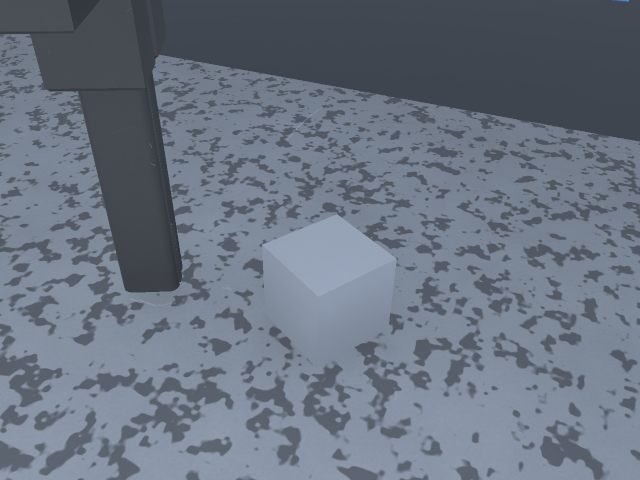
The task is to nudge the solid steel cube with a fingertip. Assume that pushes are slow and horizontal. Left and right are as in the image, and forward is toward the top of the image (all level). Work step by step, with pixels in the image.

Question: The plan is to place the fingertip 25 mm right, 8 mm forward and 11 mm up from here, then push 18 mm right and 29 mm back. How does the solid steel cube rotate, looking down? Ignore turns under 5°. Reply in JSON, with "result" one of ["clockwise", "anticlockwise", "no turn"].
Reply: Center of mass: (327, 288)
Path: (235, 237) to (289, 302)
Looking along the push, its line passes 14 mm right of the center of mass.
Pushing on the right turns it counterclockwise.
Answer: {"result": "anticlockwise"}
